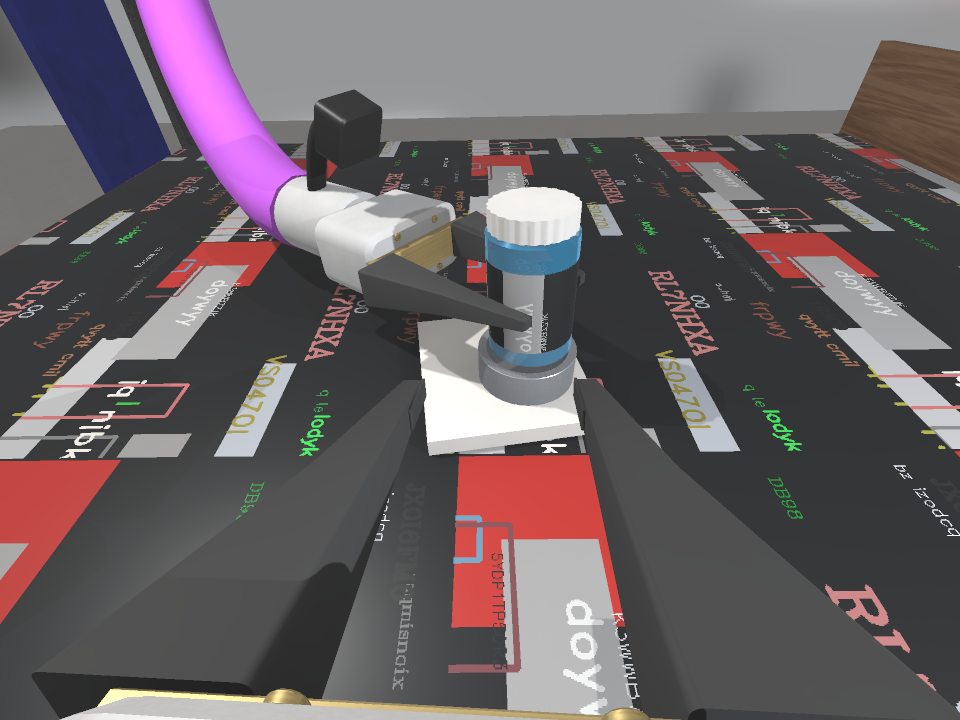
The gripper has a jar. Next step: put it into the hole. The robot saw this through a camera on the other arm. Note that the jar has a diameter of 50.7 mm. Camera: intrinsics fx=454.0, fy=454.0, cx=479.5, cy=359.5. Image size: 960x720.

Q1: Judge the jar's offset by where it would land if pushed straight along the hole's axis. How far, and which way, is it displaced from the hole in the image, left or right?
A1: 1.5 mm right

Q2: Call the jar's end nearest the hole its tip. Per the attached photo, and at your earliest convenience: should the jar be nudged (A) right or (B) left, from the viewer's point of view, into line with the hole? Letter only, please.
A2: B

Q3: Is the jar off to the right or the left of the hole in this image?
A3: The right

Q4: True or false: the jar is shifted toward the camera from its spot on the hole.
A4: True

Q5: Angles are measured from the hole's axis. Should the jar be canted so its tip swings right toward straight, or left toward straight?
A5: Left

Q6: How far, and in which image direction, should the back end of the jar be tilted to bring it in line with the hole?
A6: 1.8° to the right
